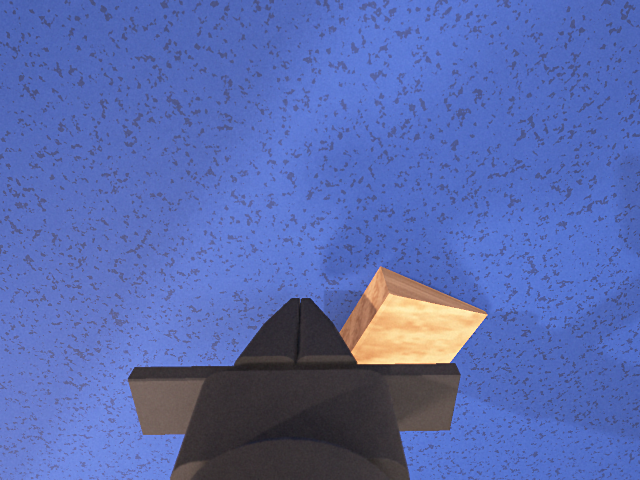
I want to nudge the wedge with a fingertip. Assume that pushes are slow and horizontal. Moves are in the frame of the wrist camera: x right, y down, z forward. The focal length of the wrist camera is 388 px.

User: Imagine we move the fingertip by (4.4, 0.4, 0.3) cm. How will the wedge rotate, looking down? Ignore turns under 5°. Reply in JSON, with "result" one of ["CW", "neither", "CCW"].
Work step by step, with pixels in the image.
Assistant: The push goes from (301, 309) to (401, 316).
In the image, it goes mostly right.
The center of mass is at (395, 335). Projected to the push's height, it's at (398, 346).
The push's line passes above the center of mass.
Pushing right, above the center of mass, turns it clockwise.
Answer: {"result": "CW"}

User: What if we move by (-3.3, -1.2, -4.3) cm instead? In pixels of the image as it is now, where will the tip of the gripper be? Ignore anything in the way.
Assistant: (191, 294)

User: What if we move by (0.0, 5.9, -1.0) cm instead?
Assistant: (299, 457)

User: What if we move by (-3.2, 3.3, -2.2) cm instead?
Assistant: (212, 408)

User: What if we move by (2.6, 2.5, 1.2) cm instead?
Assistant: (358, 358)
